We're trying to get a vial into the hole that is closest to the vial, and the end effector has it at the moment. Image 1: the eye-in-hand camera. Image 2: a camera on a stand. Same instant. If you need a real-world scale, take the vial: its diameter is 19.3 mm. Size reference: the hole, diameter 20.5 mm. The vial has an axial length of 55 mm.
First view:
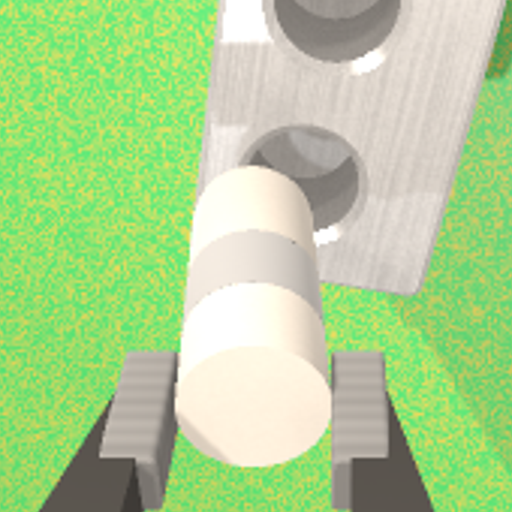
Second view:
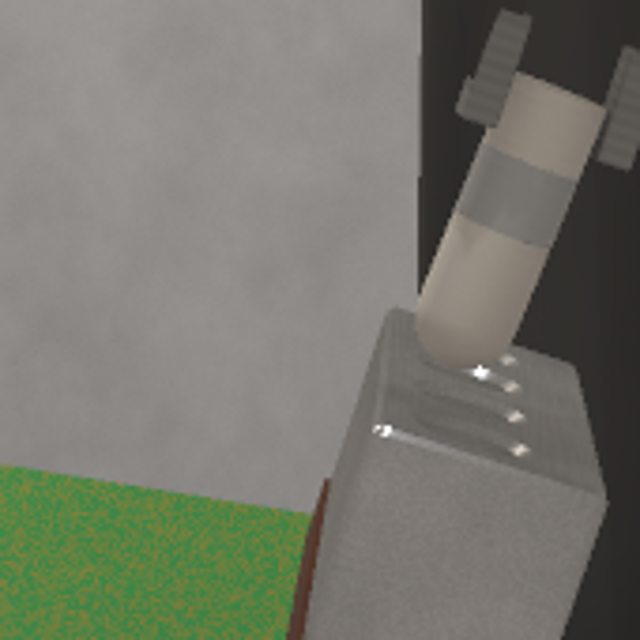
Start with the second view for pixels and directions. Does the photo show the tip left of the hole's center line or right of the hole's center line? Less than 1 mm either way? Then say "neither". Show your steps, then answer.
Tip at [447, 364], hole at [471, 434]
Gap along the axis ≈ 11.0 mm
Pushed straight in, it lands at [429, 419]
Its miss has a component of 45.0 px left
Scale that way ≈ 5.32 px/mm
Offset = 45.0 / 5.32 = 8.5 mm
=> Left

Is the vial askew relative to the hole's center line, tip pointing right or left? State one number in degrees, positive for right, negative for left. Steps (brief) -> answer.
Tip at [447, 364]
50 mm back along its center line: [548, 117]
If it were straight, that would be at [531, 111]
The difference has a component of 17.3 px right
At about 5.42 px/mm, that's 17.3 / 5.42 = 3.2 mm
Its back end leans asin(3.2 / 50) = 4° that way, so its tip points left
=> -4

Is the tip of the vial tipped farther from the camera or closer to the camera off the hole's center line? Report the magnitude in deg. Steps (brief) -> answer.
If it were straight, the vial would be seen about 81° from end-on
It's seen about 81° from end-on
Its back end leans 81 - 81 = 0°
=> 0°
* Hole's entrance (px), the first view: [302, 188]
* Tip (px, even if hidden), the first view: [253, 199]
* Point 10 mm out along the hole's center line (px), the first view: [300, 214]
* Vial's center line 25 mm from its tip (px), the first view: [253, 278]
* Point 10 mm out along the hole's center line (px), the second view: [488, 384]
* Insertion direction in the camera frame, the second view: [-0.32, 0.93, 0.19]
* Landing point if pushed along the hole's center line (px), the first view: [257, 170]
